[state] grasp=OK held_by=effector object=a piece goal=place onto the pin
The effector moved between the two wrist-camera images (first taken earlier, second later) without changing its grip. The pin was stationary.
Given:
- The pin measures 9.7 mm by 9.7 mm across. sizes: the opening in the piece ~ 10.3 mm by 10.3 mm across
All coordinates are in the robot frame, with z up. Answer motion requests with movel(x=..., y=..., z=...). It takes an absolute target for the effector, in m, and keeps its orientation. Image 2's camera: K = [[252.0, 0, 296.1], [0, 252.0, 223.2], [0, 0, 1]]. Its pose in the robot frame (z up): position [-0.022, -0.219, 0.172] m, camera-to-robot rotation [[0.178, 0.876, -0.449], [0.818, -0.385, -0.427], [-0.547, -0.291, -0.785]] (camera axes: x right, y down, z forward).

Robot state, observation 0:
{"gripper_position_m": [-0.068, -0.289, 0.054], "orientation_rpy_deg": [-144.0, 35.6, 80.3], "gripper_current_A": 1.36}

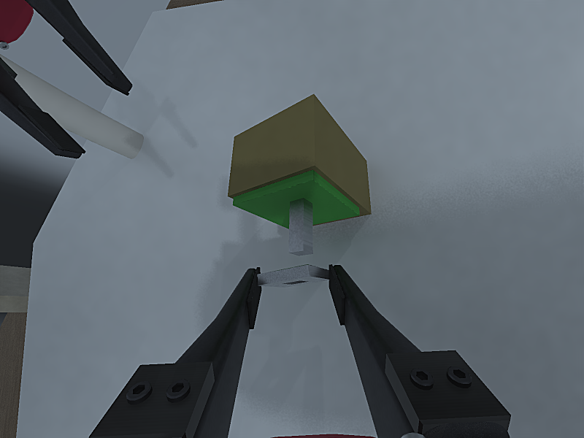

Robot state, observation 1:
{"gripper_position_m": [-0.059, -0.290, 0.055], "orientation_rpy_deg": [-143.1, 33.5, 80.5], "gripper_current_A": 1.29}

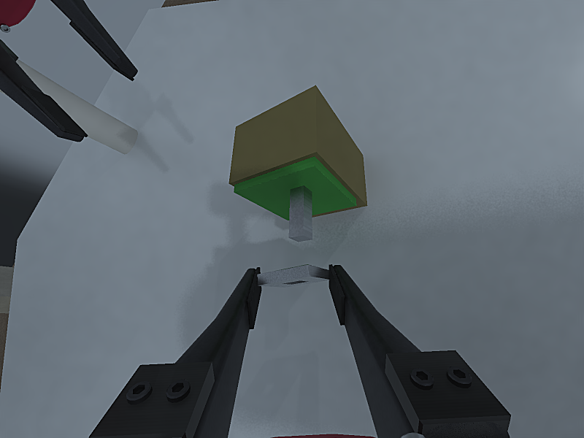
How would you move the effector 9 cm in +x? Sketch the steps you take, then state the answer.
Now at [-0.059, -0.290, 0.055]
Move by [0.090, 0.000, 0.000]
x: -0.059 + 0.090 = 0.031
y: -0.290 + 0.000 = -0.290
z: 0.055 + 0.000 = 0.055
So: movel(x=0.031, y=-0.290, z=0.055)
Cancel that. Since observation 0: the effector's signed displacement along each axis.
[0.009, -0.001, 0.001]
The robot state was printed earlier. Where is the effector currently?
[-0.059, -0.290, 0.055]
